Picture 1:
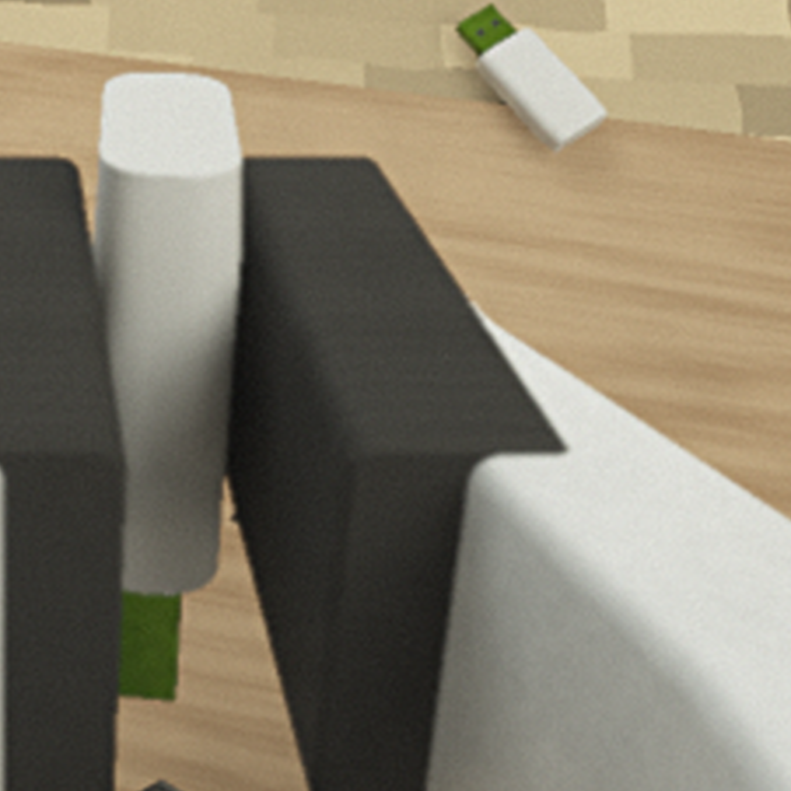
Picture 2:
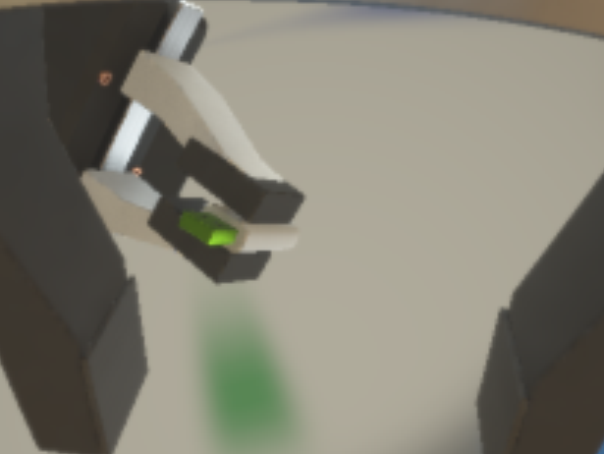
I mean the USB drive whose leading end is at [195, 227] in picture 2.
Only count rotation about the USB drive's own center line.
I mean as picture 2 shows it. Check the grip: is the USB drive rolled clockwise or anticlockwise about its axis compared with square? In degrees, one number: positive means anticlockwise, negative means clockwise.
6

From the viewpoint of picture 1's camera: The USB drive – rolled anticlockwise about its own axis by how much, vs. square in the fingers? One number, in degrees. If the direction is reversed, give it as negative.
-6

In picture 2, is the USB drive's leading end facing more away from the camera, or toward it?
Toward
